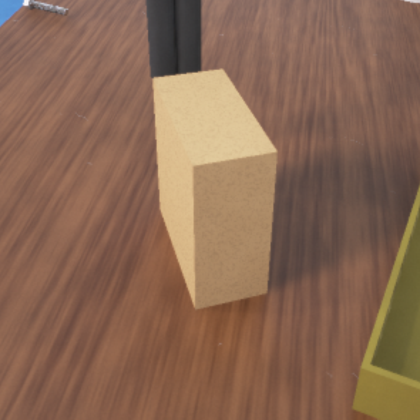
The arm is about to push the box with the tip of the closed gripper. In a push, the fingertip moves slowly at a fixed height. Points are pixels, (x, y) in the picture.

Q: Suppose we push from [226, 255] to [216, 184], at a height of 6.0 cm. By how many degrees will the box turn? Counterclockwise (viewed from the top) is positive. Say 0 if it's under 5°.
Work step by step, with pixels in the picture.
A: In the picture, it goes mostly up.
The center of mass is at [209, 184]. Projected to the push's height, it's at [209, 144].
The push's line passes through the center of mass.
Pushing up, through the center of mass, slides it with almost no turn.
Answer: 0
